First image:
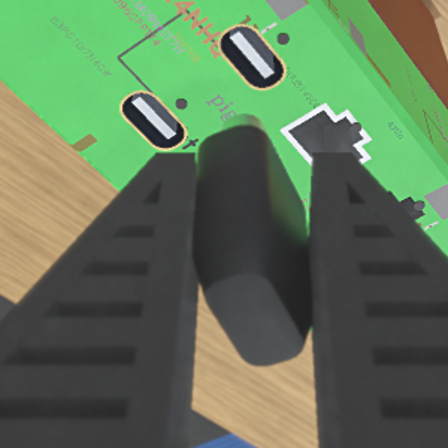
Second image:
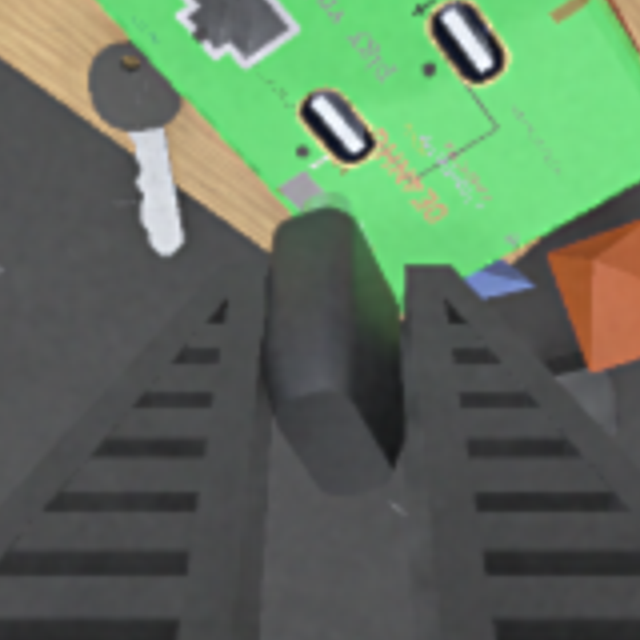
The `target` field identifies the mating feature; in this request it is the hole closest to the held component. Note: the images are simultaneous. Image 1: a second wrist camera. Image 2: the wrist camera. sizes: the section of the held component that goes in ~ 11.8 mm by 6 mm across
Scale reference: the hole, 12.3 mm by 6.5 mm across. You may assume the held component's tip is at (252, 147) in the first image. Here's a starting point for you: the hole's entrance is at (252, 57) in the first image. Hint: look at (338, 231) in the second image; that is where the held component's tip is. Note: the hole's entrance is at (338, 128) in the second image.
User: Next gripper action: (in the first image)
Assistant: Twist the held component 13° anticlockwise, as seen from its rear end. Then push it straight in.

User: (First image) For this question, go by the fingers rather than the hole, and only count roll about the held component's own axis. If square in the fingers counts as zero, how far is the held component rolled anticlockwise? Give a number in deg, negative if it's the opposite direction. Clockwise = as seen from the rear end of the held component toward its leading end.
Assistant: 23
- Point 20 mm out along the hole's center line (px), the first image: (251, 129)
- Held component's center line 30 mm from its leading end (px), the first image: (255, 300)
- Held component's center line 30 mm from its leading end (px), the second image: (334, 420)
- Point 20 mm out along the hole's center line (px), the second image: (338, 210)
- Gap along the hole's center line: 24.4 mm
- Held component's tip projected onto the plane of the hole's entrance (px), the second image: (338, 128)
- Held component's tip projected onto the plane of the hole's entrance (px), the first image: (252, 57)

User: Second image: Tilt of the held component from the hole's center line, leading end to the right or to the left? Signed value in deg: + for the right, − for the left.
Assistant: 1

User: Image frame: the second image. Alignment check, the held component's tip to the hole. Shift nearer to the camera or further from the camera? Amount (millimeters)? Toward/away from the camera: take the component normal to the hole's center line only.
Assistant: 0.0 mm
